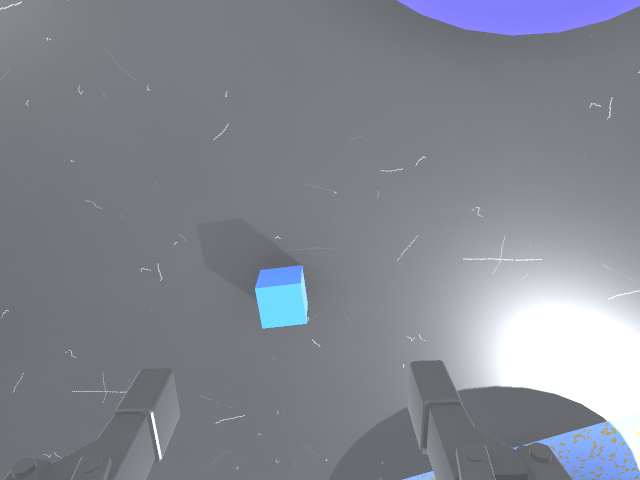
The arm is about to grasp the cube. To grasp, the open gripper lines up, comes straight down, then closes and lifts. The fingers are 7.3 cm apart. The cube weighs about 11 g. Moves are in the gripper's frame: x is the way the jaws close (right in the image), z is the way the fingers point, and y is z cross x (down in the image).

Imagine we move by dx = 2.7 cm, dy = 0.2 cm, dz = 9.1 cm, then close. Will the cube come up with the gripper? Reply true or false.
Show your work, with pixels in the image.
Open fingertips: [284, 275] and [425, 271]
Their height above the table: 1.2 cm
Way in: a finger hits the cube at [263, 300].
Answer: false

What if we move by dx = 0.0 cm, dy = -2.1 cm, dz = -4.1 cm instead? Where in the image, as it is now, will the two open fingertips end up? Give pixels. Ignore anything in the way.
[105, 440] and [451, 430]

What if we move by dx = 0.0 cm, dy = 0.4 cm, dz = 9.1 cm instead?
[231, 281] and [372, 277]

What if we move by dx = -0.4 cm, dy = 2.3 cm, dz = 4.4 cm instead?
[206, 368] and [376, 363]

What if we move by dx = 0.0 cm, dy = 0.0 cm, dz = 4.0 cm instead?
[207, 326] and [388, 320]

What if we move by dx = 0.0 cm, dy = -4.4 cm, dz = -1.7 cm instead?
[132, 291] and [429, 282]

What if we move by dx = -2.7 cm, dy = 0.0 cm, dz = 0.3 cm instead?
[96, 388] and [323, 382]

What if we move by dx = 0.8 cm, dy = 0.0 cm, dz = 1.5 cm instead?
[214, 363] and [424, 357]

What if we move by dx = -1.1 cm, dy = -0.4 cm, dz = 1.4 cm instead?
[155, 356] and [368, 350]
